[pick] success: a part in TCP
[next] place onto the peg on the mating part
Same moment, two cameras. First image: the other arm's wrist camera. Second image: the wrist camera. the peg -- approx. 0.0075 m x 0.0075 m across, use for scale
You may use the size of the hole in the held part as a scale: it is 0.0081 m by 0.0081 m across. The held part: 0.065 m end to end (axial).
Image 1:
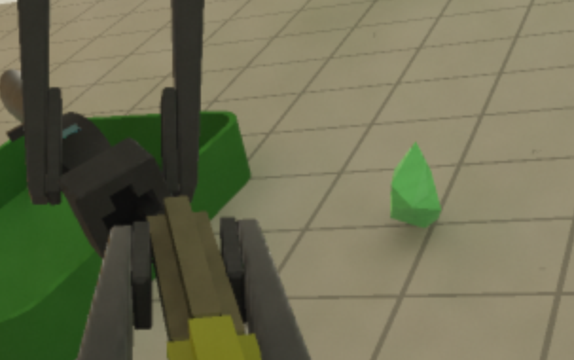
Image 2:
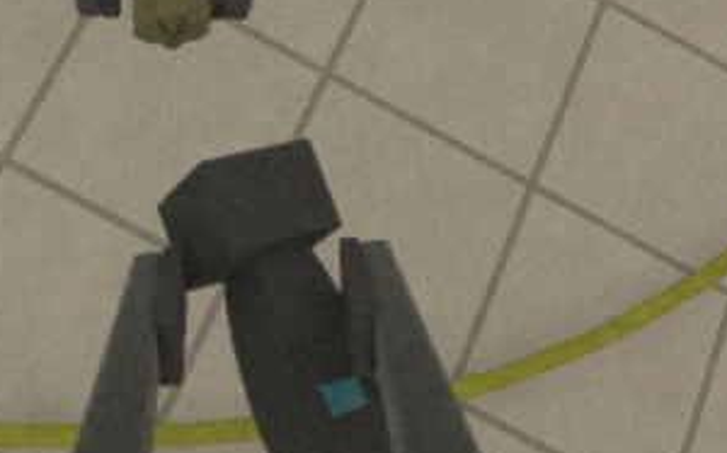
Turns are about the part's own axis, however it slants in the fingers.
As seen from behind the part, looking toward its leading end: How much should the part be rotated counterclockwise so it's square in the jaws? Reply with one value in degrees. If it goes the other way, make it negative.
25
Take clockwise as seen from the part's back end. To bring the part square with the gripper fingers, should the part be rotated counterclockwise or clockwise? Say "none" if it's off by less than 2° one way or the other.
counterclockwise
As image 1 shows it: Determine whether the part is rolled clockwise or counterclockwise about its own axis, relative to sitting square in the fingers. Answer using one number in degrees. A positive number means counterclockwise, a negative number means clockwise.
25
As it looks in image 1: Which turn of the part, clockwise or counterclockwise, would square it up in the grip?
clockwise
